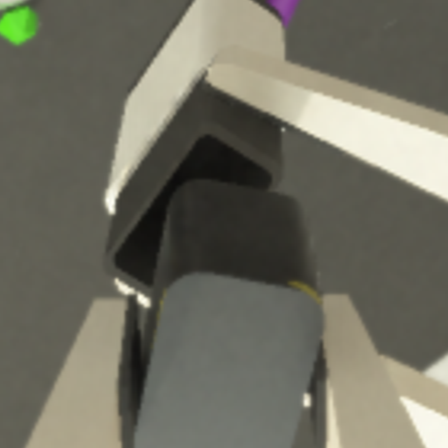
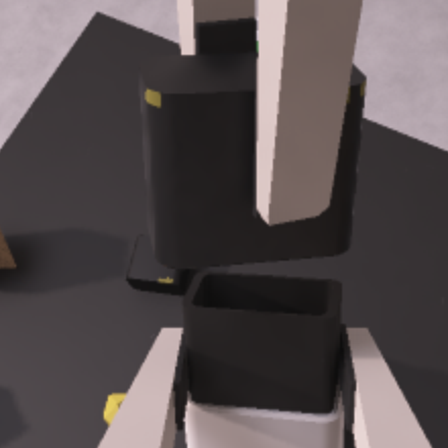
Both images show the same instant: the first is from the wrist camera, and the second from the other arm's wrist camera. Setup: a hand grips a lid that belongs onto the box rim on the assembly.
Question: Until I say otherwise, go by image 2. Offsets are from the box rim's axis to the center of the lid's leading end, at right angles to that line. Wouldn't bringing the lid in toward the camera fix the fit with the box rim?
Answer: No

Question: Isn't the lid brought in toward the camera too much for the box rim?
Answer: Yes

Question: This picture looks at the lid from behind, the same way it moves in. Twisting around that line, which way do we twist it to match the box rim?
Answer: Clockwise.

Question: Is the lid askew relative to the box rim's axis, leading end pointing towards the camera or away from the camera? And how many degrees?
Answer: 0°

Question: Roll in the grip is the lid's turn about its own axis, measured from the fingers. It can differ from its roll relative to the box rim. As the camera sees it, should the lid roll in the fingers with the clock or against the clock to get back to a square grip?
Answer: against the clock

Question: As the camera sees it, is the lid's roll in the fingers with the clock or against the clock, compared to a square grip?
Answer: with the clock

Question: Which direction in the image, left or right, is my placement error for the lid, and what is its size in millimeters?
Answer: Left, 2.0 mm

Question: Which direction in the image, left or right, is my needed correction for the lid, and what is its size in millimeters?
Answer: Right, 2.0 mm

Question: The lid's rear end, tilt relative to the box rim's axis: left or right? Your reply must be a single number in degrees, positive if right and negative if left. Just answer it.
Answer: 2

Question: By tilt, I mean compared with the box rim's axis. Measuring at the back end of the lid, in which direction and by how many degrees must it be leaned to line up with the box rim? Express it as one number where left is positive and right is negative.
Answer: +2°

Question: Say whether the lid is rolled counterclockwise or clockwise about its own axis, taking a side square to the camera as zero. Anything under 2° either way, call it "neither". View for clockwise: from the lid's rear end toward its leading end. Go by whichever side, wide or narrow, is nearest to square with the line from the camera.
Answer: counterclockwise
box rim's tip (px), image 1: (191, 220)
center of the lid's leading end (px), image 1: (219, 297)
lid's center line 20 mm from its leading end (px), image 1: (221, 385)
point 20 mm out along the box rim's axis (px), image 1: (184, 300)
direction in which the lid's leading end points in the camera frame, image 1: [-0.01, -0.47, 0.88]
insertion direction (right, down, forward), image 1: [0.01, -0.50, 0.87]
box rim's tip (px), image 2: (263, 293)
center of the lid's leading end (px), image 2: (248, 237)
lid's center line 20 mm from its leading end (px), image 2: (250, 100)
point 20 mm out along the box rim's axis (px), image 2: (260, 174)
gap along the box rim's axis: 0.0124 m
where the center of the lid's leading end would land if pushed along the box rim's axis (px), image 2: (250, 310)
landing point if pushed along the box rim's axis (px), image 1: (221, 248)
